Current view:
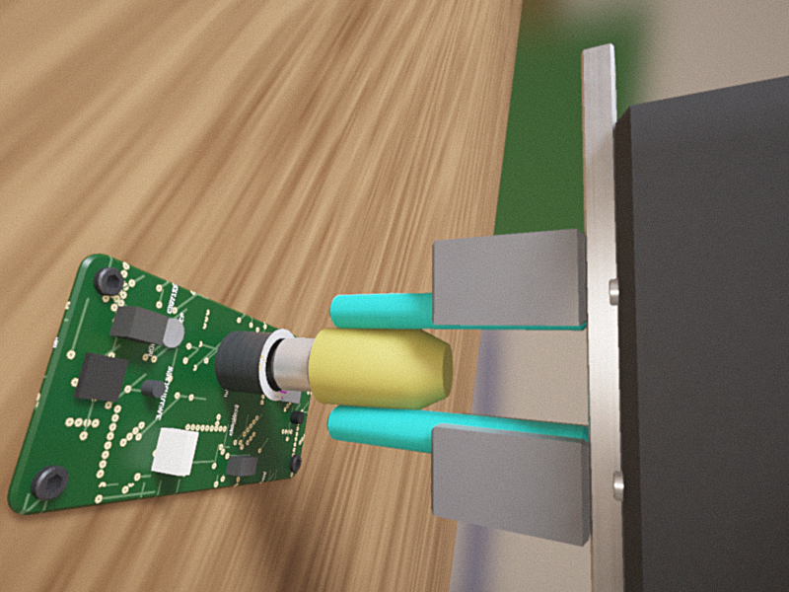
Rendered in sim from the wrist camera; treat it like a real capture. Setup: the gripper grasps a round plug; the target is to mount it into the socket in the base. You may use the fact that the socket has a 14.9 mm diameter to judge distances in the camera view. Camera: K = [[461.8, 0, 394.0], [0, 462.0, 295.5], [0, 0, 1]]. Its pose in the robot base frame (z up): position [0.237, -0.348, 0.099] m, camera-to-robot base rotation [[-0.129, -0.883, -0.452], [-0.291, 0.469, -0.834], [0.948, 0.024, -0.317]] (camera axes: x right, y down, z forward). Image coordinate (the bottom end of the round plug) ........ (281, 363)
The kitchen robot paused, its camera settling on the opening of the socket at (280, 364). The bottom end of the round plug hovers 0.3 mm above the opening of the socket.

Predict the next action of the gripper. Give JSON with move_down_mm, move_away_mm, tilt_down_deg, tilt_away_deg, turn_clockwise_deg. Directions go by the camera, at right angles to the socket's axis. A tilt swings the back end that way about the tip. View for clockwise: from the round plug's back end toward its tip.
{"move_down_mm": 0.2, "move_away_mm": 0.1, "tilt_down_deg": 2, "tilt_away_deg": 0, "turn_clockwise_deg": 0}
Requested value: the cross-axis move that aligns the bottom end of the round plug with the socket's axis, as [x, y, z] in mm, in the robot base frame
[-0.2, 0.1, 0.0]
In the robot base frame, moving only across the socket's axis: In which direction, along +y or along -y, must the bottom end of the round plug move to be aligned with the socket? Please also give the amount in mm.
0 mm
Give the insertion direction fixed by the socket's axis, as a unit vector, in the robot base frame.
[0.00, 0.00, -1.00]
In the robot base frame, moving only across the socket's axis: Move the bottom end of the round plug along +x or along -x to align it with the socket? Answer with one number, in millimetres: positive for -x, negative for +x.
0
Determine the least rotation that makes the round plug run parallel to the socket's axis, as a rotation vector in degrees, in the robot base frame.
[-1, -2, 0]
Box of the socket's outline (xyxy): [264, 337, 294, 391]
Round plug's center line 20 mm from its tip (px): (347, 366)
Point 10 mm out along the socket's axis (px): (312, 367)
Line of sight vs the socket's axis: 58 degrees
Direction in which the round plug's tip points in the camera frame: [-0.95, 0.01, 0.31]
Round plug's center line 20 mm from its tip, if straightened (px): (347, 369)
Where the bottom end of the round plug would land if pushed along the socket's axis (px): (280, 363)
